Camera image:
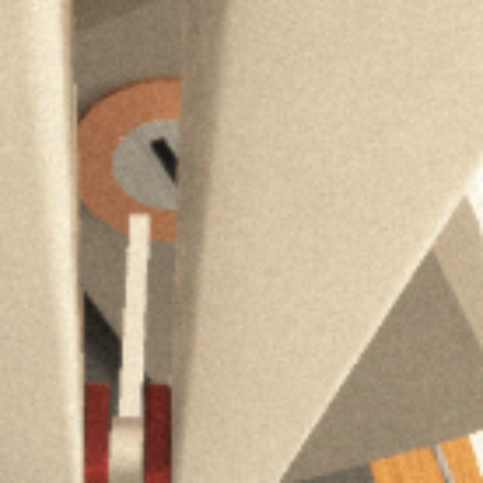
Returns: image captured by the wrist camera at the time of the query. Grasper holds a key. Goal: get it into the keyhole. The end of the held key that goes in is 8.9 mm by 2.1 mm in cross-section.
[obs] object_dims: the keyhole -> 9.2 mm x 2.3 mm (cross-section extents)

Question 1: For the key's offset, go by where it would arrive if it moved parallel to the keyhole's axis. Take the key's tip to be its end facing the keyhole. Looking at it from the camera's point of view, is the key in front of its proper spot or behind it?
front

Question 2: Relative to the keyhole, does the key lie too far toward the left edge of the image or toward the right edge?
It lies too far toward the left edge.

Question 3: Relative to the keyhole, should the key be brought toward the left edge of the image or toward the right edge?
It should be brought toward the right edge.

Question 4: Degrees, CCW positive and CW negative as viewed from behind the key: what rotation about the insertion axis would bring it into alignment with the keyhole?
27°
